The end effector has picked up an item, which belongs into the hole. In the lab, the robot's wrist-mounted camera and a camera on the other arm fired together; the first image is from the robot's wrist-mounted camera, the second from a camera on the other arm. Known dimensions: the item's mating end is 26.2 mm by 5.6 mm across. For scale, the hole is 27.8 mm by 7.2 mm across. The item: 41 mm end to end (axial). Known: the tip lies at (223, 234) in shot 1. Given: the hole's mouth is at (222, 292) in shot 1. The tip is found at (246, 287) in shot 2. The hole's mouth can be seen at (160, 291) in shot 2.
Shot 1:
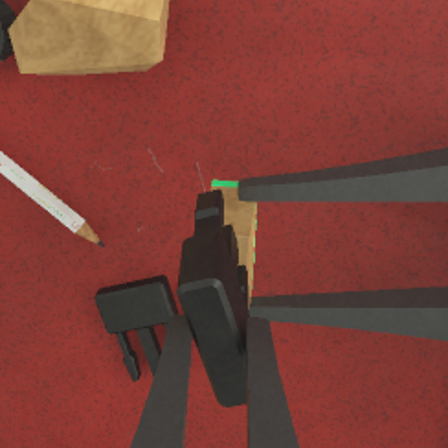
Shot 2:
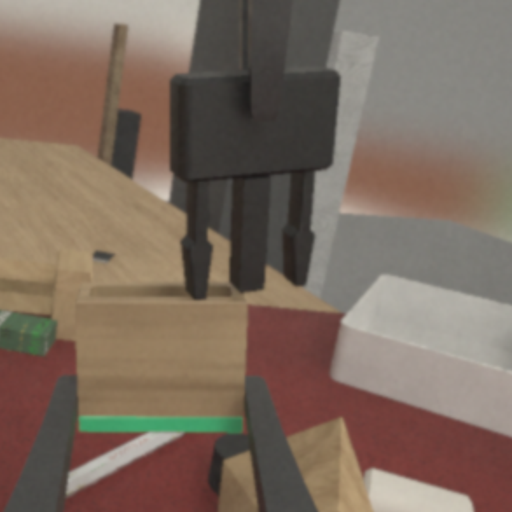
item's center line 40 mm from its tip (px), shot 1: (219, 346)
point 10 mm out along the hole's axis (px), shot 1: (217, 317)
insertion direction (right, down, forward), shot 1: [0.16, -0.49, 0.86]
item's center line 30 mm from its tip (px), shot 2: (253, 134)
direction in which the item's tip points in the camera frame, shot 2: [0.01, 0.92, 0.39]
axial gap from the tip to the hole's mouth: 0.8 mm
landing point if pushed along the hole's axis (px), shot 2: (246, 291)
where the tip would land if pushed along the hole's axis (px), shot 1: (223, 233)

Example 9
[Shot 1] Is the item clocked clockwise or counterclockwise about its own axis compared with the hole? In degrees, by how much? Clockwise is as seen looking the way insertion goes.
counterclockwise, 17°

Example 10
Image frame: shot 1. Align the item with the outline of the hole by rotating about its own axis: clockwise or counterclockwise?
clockwise

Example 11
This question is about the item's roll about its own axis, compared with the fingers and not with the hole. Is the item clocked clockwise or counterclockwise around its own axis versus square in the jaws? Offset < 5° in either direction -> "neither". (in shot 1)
counterclockwise

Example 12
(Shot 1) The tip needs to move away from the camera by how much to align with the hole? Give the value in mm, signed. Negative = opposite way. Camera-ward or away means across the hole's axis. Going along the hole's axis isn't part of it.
16.5

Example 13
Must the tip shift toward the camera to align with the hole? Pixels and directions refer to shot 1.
no

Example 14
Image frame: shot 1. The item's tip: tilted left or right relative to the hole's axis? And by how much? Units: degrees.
left, 5°

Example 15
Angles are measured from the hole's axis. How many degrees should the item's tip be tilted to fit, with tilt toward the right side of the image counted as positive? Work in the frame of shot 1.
5°
